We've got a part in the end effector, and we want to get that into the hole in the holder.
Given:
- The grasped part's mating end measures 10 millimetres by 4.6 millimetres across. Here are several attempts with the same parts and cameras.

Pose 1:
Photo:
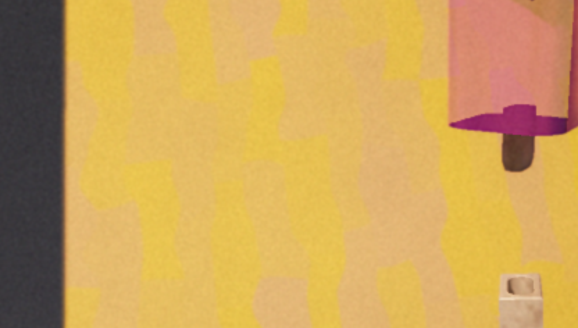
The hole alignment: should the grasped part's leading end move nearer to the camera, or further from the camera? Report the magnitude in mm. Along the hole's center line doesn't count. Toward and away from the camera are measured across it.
5.3 mm nearer
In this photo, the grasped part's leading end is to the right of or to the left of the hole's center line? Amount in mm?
0.1 mm left
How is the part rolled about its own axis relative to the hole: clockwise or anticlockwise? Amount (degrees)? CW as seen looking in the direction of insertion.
18° clockwise
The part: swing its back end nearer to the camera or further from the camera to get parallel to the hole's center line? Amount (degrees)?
2° further
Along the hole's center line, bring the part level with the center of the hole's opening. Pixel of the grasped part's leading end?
(520, 275)

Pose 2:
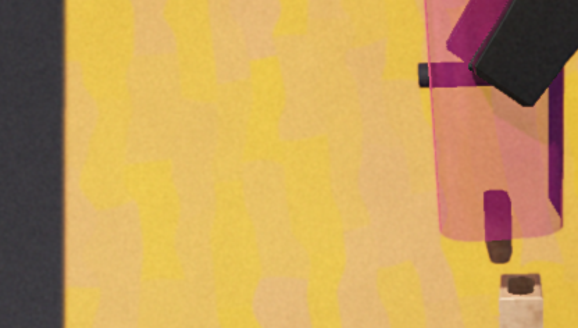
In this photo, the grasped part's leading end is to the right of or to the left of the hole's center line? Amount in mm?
4.0 mm left
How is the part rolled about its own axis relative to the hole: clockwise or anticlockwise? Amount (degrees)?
8° anticlockwise
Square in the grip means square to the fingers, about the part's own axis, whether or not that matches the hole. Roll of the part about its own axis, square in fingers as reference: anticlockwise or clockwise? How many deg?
4° clockwise
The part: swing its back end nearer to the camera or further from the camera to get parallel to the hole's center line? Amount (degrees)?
6° further
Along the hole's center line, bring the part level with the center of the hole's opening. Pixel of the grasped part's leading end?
(499, 285)

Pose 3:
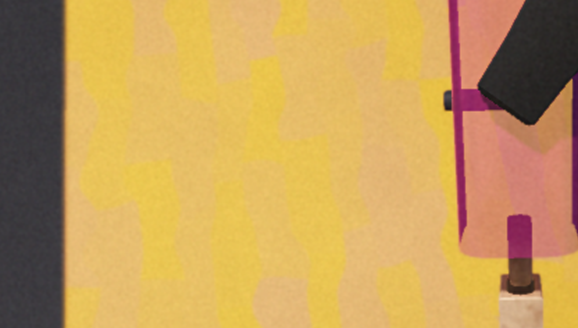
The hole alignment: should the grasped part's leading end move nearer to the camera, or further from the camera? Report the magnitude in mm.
0.0 mm
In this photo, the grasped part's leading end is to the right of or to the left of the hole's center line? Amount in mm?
0.0 mm
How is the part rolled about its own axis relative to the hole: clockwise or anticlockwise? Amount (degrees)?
0°
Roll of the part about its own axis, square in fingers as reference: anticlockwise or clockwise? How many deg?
0°
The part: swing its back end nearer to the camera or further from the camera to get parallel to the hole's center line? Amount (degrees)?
0°
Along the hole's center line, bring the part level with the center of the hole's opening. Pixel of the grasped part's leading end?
(520, 284)

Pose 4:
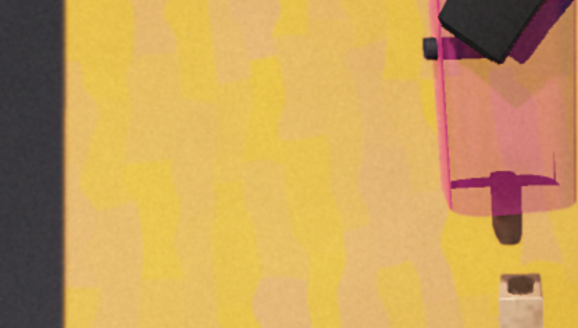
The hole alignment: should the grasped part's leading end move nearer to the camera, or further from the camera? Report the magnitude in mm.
2.9 mm further
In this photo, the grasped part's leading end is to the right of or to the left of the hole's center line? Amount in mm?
2.3 mm left
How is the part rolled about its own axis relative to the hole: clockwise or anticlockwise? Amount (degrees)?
12° anticlockwise
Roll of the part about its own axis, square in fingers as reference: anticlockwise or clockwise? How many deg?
18° anticlockwise
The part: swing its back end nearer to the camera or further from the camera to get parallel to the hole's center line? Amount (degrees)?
3° further
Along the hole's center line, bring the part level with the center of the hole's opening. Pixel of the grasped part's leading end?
(508, 290)

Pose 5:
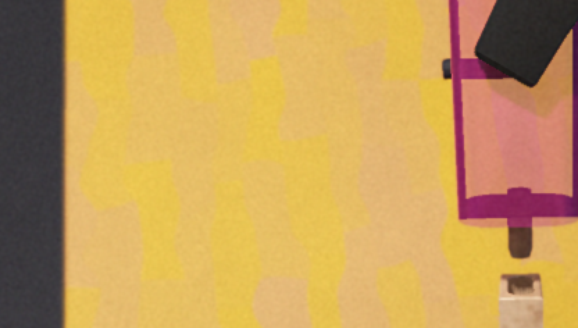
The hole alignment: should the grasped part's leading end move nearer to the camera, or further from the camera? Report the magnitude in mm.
0.0 mm
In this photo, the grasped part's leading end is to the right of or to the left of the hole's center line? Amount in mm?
0.1 mm right
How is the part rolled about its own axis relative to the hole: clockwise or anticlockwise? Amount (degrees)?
0°
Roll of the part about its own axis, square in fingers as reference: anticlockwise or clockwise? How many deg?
0°
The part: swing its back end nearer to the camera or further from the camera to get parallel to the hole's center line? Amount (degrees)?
0°
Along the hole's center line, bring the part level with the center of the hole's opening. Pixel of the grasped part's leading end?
(521, 284)
